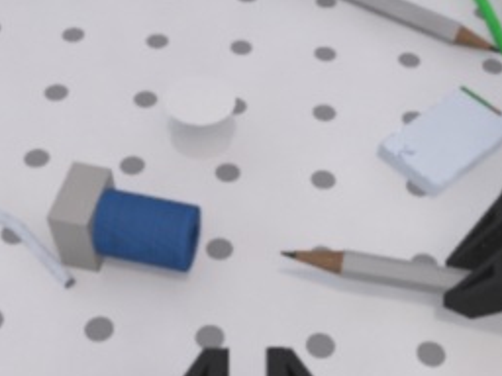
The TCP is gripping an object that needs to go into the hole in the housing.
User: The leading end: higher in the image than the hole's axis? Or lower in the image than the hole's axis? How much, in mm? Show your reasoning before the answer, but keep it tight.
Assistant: Leading end at [280, 252], hole at [193, 239]
Gap along the axis ≈ 28.8 mm
Pushed straight in, it lands at [192, 235]
Its miss has a component of 4.3 px up in the image
Scale that way ≈ 3.12 px/mm
Offset = 4.3 / 3.12 = 1.4 mm
So: higher, 1.4 mm
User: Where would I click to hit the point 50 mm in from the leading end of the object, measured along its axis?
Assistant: [435, 279]
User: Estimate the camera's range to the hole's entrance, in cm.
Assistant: 22.2 cm
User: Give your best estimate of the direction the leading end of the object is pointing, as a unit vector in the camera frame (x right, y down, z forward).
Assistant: [-0.98, -0.17, 0.02]
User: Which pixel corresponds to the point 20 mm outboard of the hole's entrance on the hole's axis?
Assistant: [253, 251]
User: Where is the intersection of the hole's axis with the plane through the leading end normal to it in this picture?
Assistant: [279, 257]
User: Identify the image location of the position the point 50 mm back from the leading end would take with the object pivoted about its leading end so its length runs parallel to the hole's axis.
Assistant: [435, 284]
